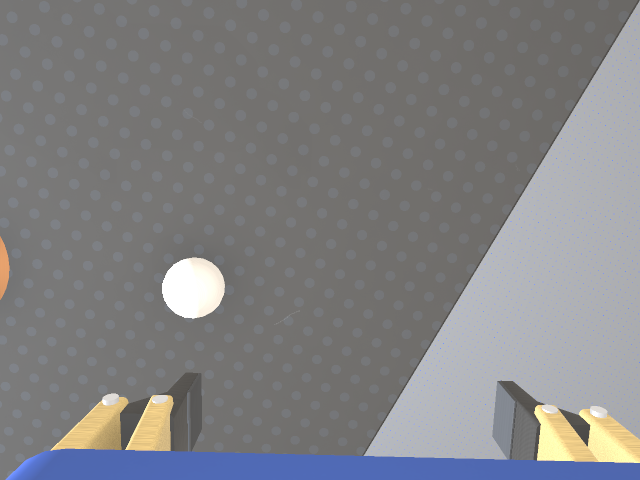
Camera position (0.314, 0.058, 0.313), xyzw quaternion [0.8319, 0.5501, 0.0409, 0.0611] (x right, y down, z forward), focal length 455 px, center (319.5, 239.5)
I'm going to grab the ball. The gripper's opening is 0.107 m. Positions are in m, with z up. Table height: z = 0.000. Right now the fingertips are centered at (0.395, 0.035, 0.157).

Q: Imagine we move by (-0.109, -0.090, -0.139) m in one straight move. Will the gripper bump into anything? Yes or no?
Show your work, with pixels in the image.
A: Path of the gripper's tip: (348, 404) to (141, 202)
Height above the table: 0.157 m to 0.018 m
Nothing is in the way.
Answer: No

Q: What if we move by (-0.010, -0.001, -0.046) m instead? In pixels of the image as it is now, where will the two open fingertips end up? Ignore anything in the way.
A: (217, 333) and (448, 339)

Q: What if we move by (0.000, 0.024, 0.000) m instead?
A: (261, 377) and (555, 384)

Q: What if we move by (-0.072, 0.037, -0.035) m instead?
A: (228, 176) and (486, 183)

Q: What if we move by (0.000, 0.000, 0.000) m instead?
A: (202, 401) and (494, 408)

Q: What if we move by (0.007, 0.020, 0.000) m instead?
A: (260, 397) and (553, 405)

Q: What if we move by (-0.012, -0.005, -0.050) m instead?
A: (209, 329) and (436, 335)

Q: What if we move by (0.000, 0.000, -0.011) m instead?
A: (209, 386) and (483, 393)
